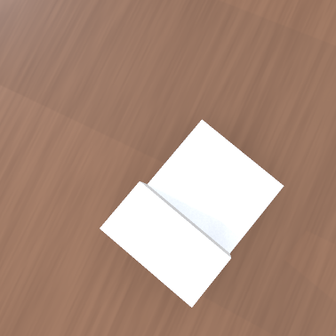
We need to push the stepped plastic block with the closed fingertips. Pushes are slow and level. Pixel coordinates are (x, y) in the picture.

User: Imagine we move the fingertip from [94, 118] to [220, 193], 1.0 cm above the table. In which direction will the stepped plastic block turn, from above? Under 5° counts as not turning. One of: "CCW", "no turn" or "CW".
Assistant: CW
